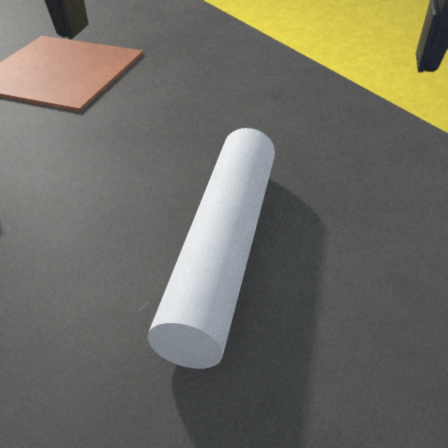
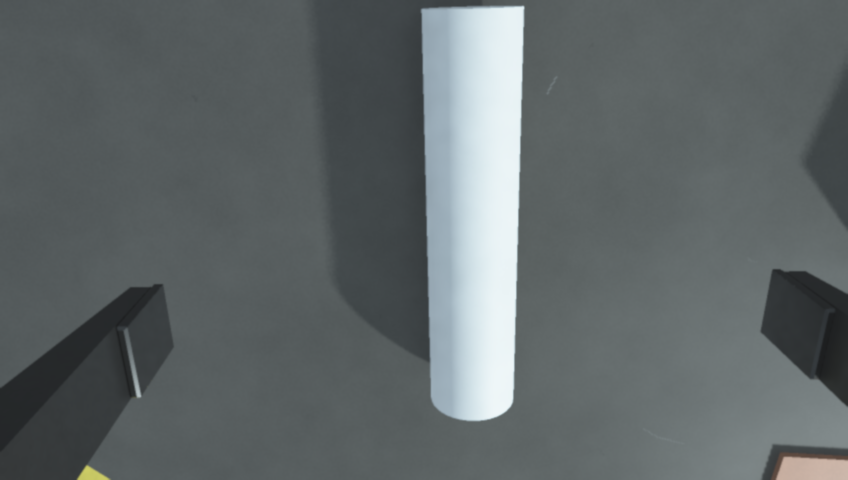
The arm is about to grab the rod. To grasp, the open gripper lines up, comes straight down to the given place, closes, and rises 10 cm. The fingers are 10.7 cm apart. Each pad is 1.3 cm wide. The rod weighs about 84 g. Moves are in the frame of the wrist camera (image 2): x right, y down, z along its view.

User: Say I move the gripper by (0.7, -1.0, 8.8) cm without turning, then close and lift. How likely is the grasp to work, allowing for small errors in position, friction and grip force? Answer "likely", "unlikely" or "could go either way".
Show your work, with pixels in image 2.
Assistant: Open fingertips: (301, 252) and (640, 244)
Their height above the table: 2.7 cm
Way in: clear.
The fingers overlap it by 0.2 cm from their tips.
They meet a corner or a slope.
That's too steep for friction to hold.
Answer: unlikely
